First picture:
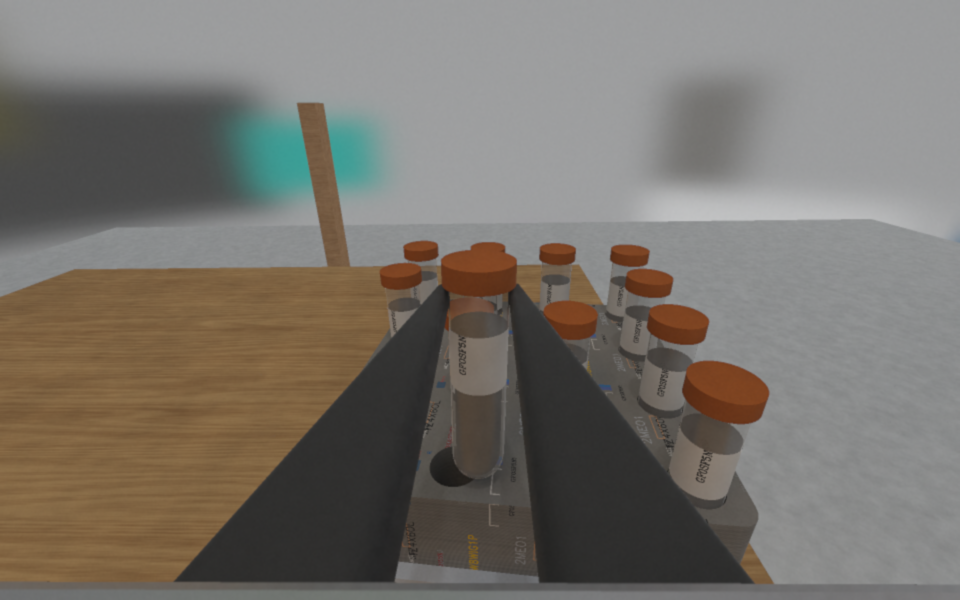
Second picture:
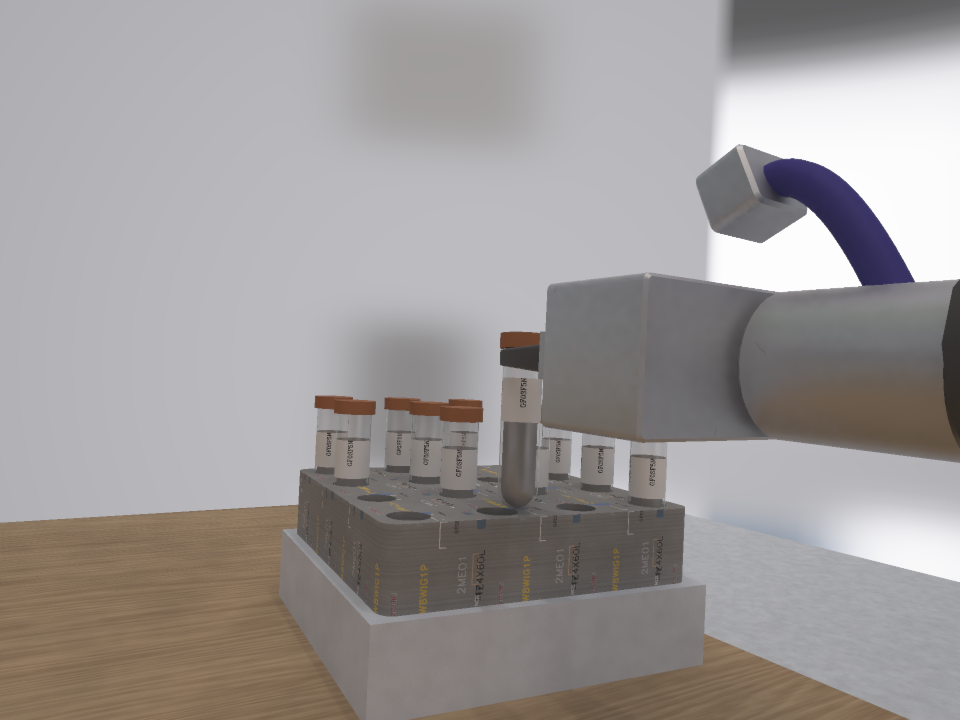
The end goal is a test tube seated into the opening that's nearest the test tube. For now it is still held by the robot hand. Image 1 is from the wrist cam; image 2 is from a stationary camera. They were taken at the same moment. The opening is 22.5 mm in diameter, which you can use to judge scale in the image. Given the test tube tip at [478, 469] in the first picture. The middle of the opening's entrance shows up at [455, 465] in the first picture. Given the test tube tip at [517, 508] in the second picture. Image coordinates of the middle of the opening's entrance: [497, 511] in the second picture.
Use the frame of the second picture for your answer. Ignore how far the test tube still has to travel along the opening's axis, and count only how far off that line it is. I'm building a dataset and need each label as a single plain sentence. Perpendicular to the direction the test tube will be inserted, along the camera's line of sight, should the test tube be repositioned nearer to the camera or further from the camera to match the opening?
It should be repositioned nearer to the camera.

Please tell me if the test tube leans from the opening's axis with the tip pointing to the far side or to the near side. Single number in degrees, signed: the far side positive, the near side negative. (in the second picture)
-2

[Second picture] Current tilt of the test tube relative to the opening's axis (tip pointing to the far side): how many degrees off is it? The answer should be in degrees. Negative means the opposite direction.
-2

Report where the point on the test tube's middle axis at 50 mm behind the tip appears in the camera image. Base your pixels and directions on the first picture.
[478, 371]

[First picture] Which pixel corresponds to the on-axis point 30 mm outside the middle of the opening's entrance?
[451, 412]

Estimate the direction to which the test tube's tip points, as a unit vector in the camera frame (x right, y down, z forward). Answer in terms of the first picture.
[-0.01, 0.93, 0.38]

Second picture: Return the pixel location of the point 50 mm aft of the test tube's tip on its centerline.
[520, 415]

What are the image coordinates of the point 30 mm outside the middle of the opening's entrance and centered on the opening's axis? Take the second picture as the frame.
[499, 455]

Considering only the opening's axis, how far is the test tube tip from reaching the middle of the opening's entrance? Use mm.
1 mm

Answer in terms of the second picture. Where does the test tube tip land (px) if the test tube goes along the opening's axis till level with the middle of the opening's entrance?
[516, 511]

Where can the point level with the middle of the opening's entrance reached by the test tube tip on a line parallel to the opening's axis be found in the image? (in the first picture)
[478, 472]

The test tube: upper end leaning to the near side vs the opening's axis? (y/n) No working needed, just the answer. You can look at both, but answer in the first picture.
No

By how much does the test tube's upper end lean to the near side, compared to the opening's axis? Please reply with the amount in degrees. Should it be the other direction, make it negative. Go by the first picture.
-2
